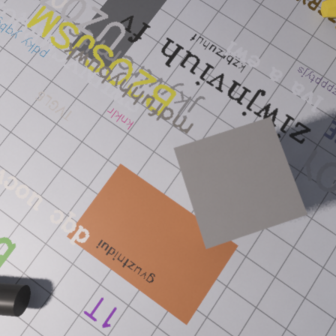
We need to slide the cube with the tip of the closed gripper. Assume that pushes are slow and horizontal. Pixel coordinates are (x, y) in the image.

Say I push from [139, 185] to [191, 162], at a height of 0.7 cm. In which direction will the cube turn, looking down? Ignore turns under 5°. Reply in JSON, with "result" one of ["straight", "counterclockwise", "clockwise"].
{"result": "clockwise"}
